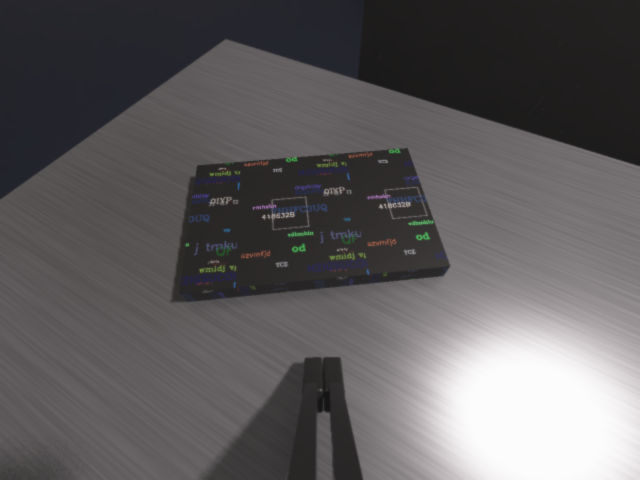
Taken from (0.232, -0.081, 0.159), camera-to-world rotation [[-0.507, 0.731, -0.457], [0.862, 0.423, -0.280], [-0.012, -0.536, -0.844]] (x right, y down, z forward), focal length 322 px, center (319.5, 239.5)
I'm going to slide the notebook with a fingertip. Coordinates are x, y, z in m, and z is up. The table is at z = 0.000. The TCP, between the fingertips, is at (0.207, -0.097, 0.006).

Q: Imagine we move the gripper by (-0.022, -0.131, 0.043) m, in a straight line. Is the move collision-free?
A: Yes.

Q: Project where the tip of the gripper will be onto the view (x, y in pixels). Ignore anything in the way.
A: (112, 162)

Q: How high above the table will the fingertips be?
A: 0.049 m
